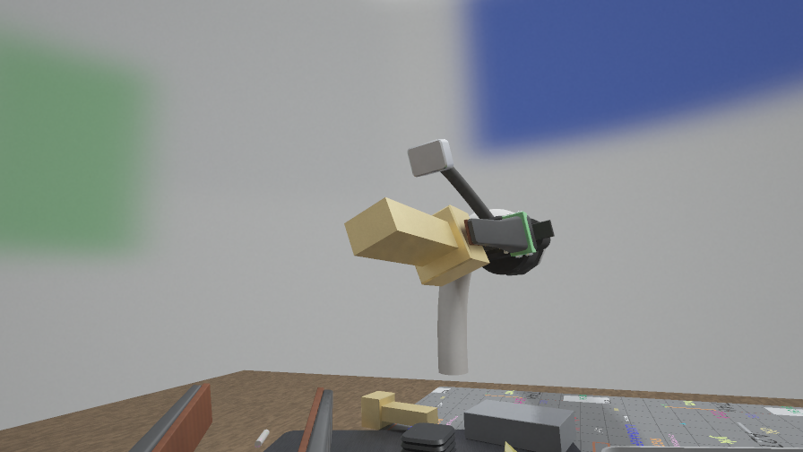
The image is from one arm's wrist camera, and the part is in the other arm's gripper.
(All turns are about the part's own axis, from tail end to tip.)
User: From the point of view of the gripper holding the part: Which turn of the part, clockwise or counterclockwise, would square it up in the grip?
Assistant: Counterclockwise
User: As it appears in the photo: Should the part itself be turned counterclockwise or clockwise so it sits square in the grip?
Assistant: Clockwise
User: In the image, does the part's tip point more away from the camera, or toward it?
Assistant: Toward
